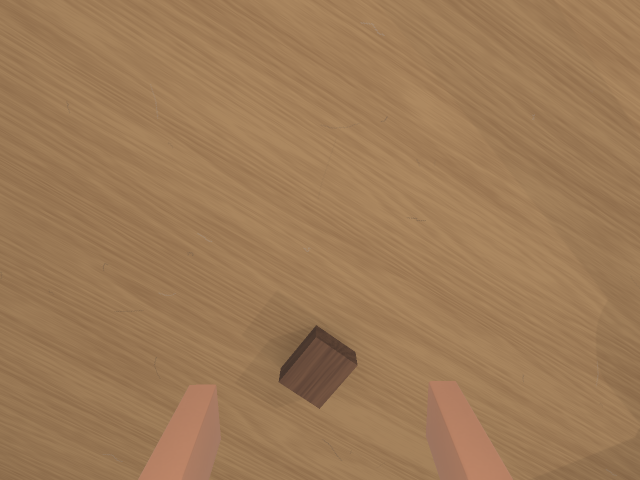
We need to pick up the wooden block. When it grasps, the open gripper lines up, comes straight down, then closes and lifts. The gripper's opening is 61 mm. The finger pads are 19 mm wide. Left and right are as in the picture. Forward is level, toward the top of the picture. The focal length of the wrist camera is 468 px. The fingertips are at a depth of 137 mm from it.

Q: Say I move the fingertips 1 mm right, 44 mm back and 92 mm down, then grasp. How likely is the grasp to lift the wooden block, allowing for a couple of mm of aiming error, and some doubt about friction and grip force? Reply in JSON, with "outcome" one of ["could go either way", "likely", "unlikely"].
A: {"outcome": "could go either way"}
